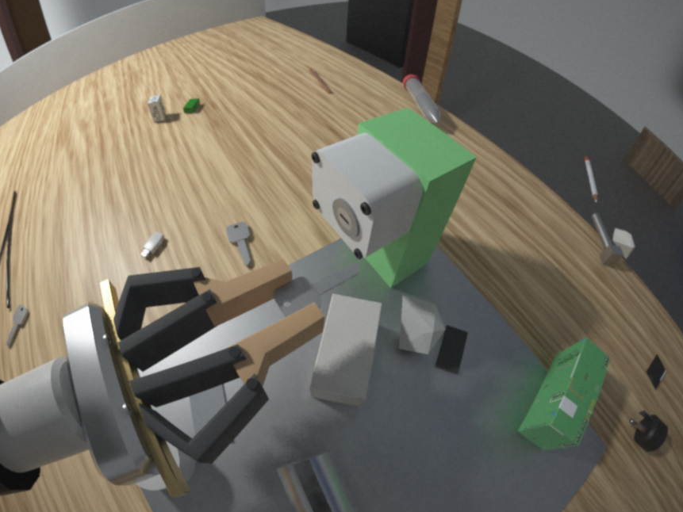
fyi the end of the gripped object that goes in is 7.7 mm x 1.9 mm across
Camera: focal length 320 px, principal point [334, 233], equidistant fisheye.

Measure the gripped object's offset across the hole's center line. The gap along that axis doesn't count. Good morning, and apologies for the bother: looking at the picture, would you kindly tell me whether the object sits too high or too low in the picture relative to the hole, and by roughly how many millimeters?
Too low, by 25 mm

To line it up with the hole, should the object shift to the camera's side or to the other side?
the other side

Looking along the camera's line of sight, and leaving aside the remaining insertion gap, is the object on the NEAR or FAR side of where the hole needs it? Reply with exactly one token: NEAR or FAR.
NEAR

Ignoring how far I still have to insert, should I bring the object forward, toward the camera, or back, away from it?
I should bring it back.

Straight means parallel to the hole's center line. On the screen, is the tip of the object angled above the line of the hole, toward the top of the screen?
No

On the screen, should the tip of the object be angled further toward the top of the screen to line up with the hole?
Yes
